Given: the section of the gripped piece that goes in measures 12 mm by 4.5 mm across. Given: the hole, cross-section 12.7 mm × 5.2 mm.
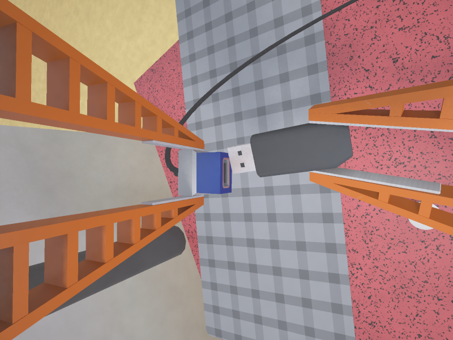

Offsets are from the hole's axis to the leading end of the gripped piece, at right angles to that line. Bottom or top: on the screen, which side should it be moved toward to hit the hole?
bottom
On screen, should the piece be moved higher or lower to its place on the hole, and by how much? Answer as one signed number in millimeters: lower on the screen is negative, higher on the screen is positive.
-5.9 mm
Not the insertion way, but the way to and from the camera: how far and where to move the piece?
5.8 mm farther from the camera
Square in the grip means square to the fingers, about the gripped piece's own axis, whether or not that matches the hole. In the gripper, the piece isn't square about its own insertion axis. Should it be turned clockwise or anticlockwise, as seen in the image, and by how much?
anticlockwise, 16°
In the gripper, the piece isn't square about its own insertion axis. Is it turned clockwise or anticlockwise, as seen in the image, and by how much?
clockwise, 16°
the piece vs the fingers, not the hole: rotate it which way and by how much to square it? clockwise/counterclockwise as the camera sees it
counterclockwise, 16°
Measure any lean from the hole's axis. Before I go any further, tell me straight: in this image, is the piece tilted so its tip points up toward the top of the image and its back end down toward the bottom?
No
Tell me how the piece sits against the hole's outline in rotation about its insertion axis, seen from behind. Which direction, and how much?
Counterclockwise, 14 degrees
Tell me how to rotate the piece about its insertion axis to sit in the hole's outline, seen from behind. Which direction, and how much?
Clockwise, 14 degrees
